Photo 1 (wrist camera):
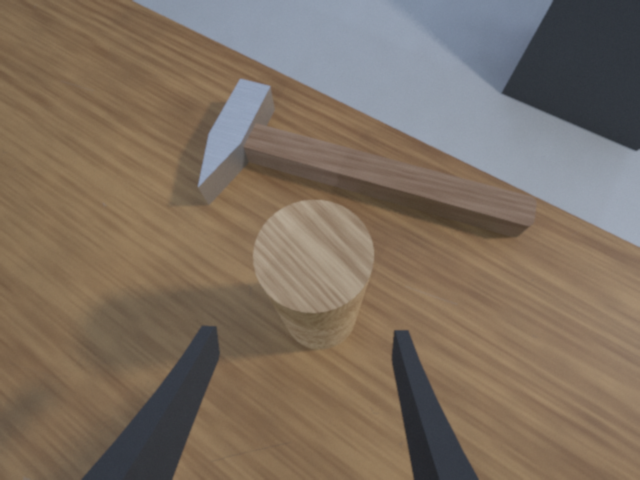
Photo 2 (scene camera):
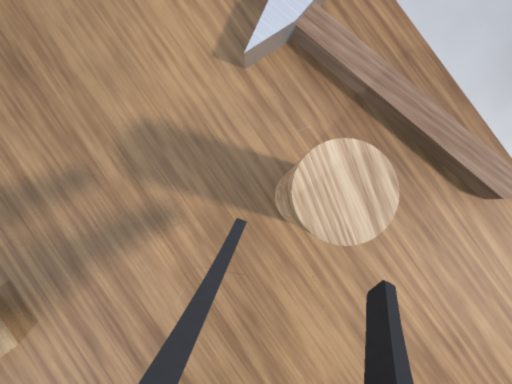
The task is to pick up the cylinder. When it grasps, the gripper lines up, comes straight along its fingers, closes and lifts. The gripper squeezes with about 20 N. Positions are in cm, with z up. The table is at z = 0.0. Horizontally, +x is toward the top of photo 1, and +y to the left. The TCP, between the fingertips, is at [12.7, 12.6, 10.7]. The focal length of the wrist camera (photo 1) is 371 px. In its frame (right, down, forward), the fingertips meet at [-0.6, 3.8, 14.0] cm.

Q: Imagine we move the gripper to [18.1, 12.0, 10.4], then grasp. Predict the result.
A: It's held firmly, and lifts cleanly.
